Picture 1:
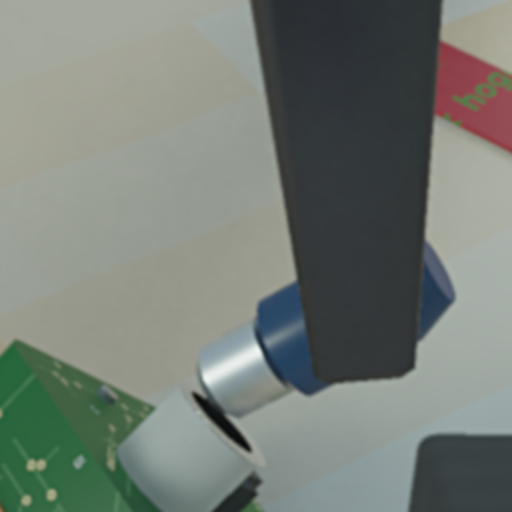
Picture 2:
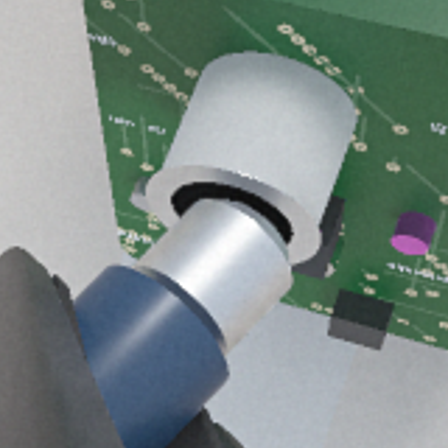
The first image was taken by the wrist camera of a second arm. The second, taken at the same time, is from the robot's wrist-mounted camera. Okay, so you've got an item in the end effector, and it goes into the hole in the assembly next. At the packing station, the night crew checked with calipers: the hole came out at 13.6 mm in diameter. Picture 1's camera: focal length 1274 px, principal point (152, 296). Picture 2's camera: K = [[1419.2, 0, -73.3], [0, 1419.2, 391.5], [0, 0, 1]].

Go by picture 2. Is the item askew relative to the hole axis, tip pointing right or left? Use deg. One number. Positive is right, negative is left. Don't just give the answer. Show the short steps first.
Tip at (253, 234)
20 mm back along its center line: (124, 367)
If it were straight, that would be at (187, 404)
The difference has a component of 72.7 px left
At about 10.1 px/mm, that's 72.7 / 10.1 = 7.2 mm
Its tail end leans asin(7.2 / 20) = 21° that way, so its tip points right
Answer: +21

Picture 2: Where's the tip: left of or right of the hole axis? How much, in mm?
right, 2.8 mm

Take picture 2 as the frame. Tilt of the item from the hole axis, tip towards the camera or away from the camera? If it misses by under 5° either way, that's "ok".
ok

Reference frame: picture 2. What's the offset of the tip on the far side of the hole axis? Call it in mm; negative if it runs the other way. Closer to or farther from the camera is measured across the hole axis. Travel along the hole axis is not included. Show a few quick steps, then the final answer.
Picture 2: tip at (253, 234), hole at (231, 217)
Picture 1: tip at (212, 386), hole at (221, 422)
Let g be the gap along the axis, d the offset away from picture 2's camera, and s the offset to the right in picture 2
s ≈ 2.8 mm
In picture 2 it looks 0.9 mm out along the axis: 0.89 g + 0.46 d = 0.9
In picture 1 it looks -5.0 mm across the axis (right is positive): 0.63 d - 0.78 s = -5.0
Solving: g = 3.3 mm, d = -4.5 mm
Answer: -4.5

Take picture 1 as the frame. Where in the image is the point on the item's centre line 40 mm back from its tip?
(436, 268)

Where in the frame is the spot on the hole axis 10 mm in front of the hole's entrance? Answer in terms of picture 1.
(265, 378)

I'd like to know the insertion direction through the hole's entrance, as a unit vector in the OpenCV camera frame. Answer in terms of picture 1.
[-0.69, 0.71, 0.15]

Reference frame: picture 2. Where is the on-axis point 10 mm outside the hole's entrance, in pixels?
(200, 297)

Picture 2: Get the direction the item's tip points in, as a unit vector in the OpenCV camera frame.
[0.70, -0.69, 0.20]

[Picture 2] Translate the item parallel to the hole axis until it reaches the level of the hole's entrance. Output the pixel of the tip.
(263, 207)

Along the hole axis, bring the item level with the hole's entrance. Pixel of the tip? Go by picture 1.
(198, 401)
